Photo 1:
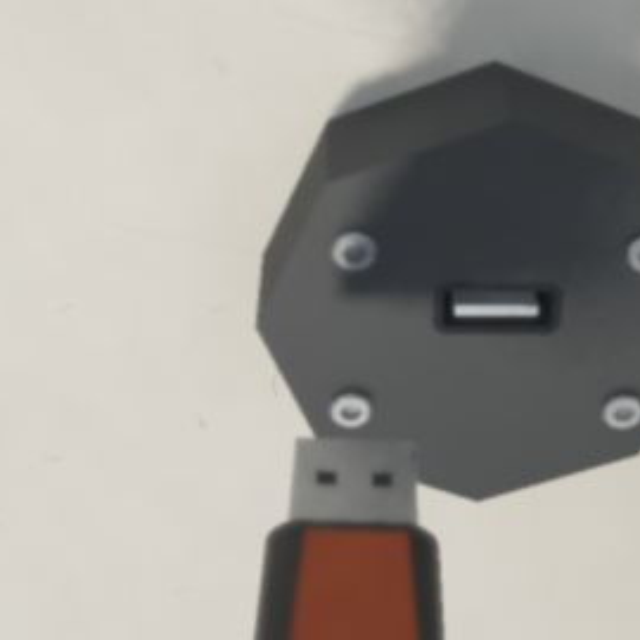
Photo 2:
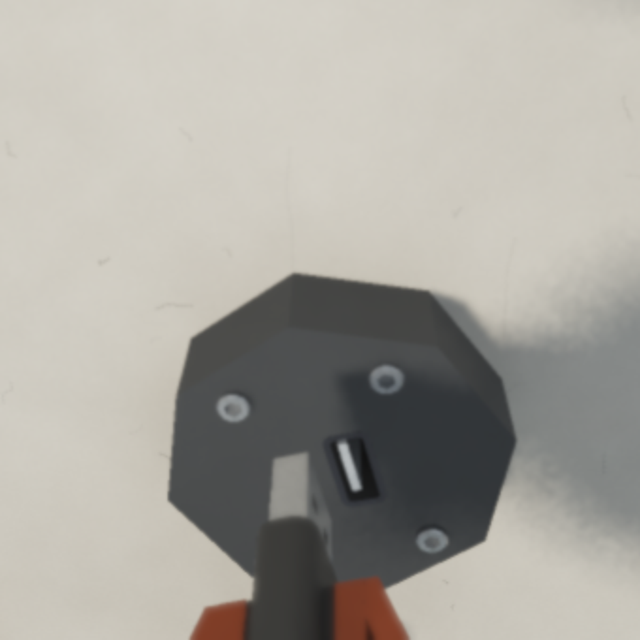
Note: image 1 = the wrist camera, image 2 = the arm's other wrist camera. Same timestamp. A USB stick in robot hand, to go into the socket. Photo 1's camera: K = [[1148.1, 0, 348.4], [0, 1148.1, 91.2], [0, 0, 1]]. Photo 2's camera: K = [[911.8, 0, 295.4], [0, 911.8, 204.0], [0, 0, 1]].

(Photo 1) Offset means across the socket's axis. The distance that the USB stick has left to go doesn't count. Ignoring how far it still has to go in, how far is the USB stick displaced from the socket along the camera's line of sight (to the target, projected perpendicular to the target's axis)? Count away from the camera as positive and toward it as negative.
+1 mm
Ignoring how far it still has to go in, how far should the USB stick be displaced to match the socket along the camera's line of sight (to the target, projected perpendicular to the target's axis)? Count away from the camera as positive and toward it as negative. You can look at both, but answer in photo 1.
-1 mm
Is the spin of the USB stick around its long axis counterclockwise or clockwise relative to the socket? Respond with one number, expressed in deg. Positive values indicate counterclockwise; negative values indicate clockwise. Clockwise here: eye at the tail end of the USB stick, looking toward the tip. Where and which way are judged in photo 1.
0
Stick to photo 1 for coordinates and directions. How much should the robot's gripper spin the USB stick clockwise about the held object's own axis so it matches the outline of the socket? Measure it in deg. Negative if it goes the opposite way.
0
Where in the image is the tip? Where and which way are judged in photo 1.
(354, 454)
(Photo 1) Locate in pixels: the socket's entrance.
(497, 308)
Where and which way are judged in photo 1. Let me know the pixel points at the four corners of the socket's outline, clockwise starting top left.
(444, 290), (554, 291), (550, 327), (441, 326)
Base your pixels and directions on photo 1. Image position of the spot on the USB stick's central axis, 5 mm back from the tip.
(353, 491)
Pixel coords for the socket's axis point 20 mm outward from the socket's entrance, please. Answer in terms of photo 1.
(522, 433)
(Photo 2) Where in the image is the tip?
(303, 490)
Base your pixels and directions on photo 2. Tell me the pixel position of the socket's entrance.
(355, 470)
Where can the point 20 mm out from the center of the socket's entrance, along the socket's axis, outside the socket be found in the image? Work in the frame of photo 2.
(356, 577)
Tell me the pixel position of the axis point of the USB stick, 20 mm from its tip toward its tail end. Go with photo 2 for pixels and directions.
(299, 622)
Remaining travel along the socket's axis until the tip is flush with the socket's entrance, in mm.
20 mm
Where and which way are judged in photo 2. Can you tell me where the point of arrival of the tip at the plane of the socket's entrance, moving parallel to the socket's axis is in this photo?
(308, 389)
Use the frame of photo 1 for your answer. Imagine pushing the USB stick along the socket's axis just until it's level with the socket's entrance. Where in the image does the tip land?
(352, 328)
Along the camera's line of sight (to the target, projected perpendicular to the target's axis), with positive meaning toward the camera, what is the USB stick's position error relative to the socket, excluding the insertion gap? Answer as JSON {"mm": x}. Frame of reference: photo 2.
{"mm": 15}
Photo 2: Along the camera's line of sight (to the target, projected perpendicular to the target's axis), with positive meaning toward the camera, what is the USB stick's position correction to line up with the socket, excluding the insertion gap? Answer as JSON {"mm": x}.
{"mm": -15}
